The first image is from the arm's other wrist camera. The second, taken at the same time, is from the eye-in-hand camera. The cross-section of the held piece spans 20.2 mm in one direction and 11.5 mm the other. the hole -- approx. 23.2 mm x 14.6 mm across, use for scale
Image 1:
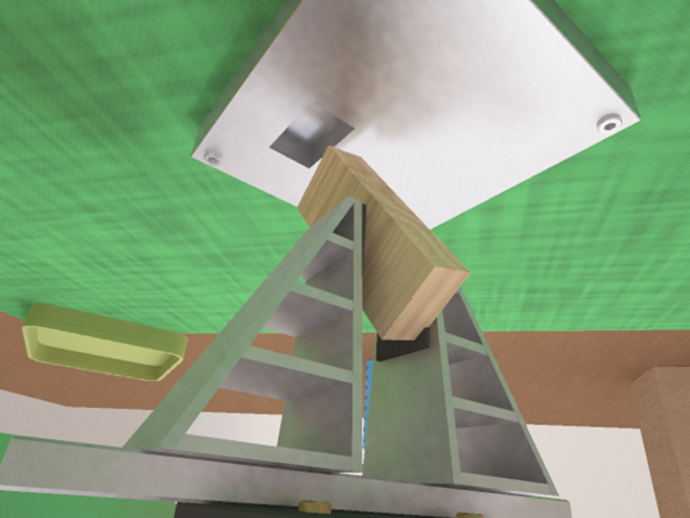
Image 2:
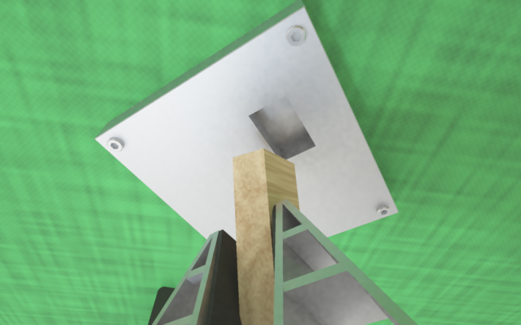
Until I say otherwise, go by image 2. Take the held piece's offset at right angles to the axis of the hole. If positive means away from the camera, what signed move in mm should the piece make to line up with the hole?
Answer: -3.6 mm
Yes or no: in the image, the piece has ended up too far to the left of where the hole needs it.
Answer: Yes
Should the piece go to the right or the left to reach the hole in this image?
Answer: The right
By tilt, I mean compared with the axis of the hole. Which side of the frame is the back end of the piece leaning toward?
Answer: Right
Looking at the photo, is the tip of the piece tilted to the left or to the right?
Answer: To the left.
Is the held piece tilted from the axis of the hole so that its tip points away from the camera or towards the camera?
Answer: towards
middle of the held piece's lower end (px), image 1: (328, 182)
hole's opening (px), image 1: (310, 138)
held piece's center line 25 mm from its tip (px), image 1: (369, 234)
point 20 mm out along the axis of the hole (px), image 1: (302, 194)
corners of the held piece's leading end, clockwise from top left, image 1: (328, 145), (361, 156), (328, 215), (296, 207)
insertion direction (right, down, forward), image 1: [0.07, -0.88, 0.47]
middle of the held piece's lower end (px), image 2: (265, 160)
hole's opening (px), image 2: (283, 131)
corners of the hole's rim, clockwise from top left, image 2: (248, 115), (286, 95), (316, 146), (280, 162)
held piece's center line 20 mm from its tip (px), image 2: (270, 221)
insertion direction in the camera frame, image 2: [0.00, -0.61, 0.79]
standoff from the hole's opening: 11.8 mm
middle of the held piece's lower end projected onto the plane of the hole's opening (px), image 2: (264, 141)
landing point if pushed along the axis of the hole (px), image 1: (332, 150)
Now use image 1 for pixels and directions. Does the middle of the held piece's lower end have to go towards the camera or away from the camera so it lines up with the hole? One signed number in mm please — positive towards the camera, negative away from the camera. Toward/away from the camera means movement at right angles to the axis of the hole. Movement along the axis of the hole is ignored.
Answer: 3.7
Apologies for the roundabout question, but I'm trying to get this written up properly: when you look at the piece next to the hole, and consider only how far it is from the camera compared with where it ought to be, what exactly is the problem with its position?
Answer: It's too far from the camera
